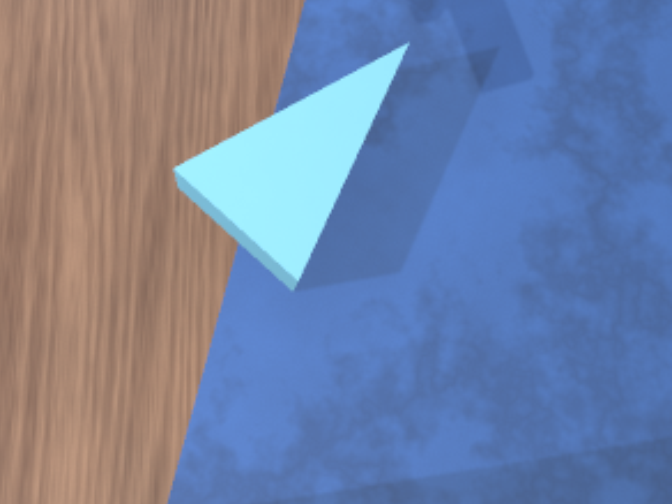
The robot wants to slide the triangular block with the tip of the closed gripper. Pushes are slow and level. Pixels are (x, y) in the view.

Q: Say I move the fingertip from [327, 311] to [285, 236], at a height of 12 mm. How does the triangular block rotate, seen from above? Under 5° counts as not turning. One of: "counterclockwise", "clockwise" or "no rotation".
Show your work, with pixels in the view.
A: In the view, it goes mostly up.
The center of mass is at [292, 171].
The push's line passes left of the center of mass.
Pushing up, left of the center of mass, turns it clockwise.
Answer: clockwise
